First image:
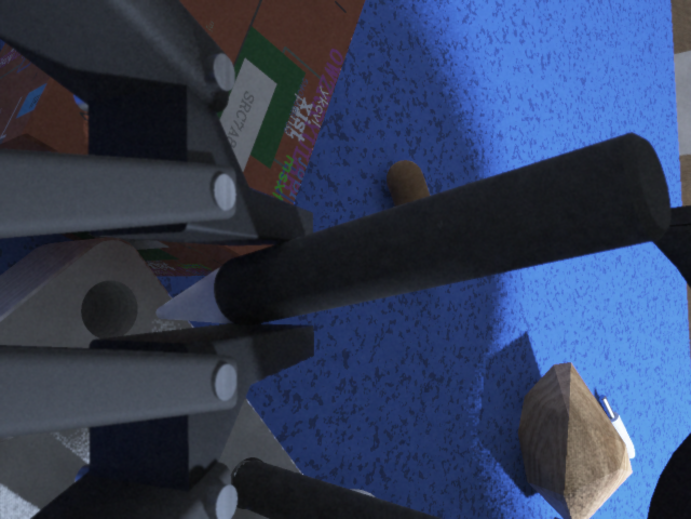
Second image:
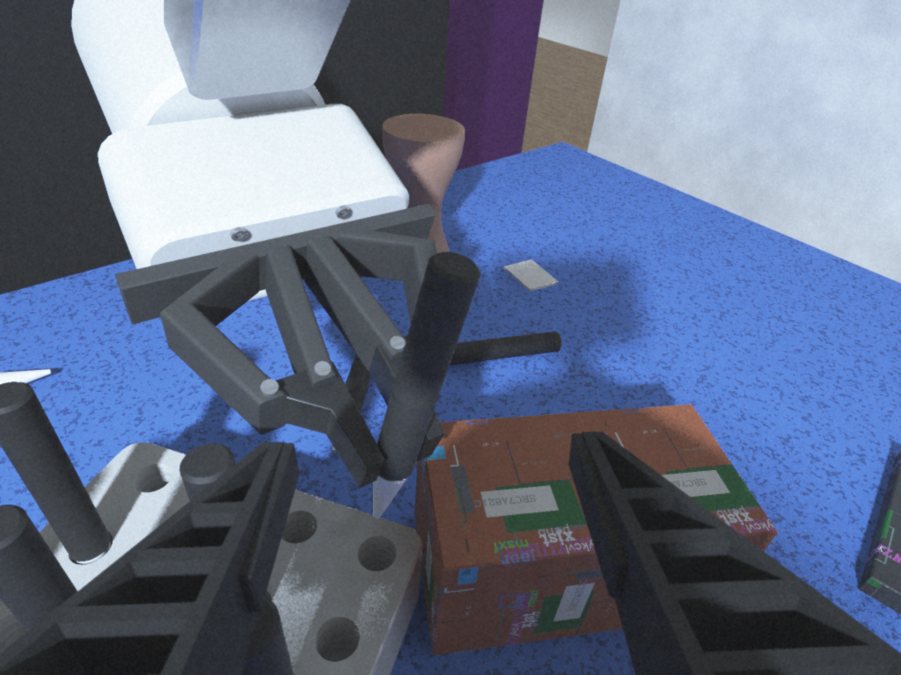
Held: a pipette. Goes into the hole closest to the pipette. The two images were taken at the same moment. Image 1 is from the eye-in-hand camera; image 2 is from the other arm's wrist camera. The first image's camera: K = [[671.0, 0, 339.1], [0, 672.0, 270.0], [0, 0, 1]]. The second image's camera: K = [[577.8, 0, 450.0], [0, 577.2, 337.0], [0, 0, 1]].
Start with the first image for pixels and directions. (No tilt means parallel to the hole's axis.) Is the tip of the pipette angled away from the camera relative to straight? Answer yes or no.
no

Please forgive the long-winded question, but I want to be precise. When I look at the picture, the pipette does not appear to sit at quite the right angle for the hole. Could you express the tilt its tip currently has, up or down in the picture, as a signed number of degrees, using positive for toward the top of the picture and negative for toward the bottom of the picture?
-11°

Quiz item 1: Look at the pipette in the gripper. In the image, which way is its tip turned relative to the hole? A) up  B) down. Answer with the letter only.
B
